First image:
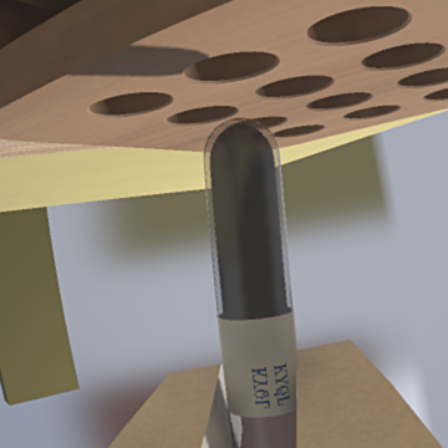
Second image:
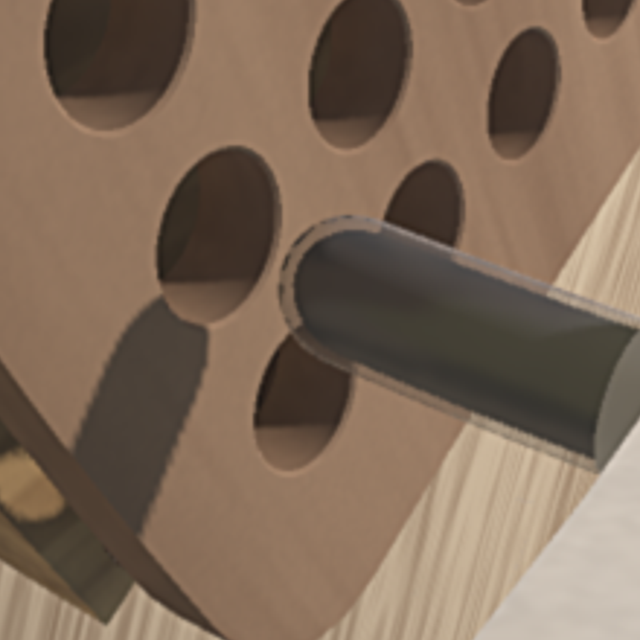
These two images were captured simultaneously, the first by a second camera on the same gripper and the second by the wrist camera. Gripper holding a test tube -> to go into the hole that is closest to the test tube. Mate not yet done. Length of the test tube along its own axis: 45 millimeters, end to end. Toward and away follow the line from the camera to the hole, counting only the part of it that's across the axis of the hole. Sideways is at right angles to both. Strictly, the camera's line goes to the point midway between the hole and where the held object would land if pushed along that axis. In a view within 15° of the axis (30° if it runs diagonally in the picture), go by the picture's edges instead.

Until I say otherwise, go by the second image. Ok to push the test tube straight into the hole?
No. Swing the test tube's tail end 3° up in the image and 4° closer to the camera, pivoting on its tip. Then push it straight in.
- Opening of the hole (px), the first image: (231,68)
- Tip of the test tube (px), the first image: (238,118)
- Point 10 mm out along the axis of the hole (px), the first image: (244,151)
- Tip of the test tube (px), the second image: (294,266)
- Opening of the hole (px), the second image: (221,238)
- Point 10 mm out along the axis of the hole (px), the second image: (346,283)
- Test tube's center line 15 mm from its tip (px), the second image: (511,355)
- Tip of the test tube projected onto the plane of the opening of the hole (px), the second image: (221,239)
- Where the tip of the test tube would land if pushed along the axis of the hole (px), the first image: (230,68)
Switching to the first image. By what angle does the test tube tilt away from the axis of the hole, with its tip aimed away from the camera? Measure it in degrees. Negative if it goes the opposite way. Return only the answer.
-2
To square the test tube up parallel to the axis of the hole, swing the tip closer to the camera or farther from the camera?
Farther
